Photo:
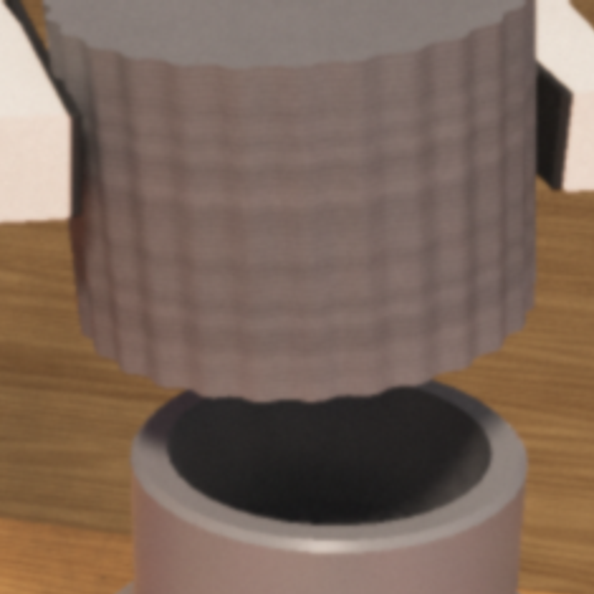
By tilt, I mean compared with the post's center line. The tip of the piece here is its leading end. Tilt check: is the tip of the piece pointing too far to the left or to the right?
right
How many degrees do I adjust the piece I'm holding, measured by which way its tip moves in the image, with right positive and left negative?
-4°
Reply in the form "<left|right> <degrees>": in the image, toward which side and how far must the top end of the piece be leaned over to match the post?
right 4
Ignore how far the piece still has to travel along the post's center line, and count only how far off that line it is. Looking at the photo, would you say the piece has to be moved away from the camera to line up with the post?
No
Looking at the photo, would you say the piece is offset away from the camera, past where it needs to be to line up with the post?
Yes
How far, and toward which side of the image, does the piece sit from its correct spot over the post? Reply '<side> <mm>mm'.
left 3mm
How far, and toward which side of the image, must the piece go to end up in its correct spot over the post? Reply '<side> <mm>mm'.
right 3mm
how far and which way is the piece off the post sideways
3 mm left
